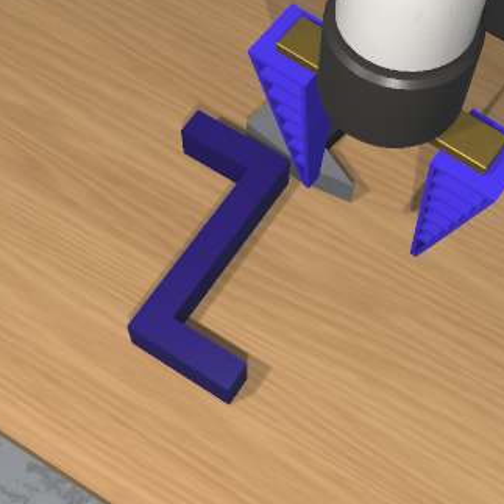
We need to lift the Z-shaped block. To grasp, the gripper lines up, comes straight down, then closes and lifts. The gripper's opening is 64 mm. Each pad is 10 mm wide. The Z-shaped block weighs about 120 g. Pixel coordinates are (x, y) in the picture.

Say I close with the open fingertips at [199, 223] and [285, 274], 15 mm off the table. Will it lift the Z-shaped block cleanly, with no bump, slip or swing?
Yes.
